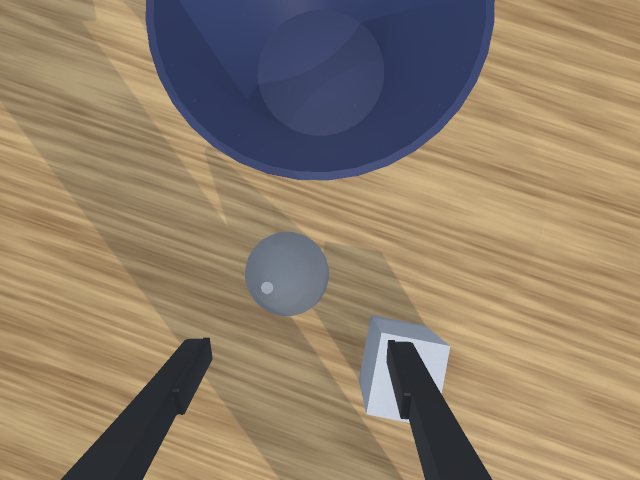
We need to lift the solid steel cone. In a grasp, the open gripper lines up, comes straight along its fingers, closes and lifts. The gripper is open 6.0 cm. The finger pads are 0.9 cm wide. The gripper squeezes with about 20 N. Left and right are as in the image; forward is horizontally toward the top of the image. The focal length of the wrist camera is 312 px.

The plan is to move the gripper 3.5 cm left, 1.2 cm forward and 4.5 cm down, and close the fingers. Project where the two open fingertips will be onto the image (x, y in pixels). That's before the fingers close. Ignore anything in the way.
[174, 291] and [296, 292]

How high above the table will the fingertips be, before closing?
3.2 cm

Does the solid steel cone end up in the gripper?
No.
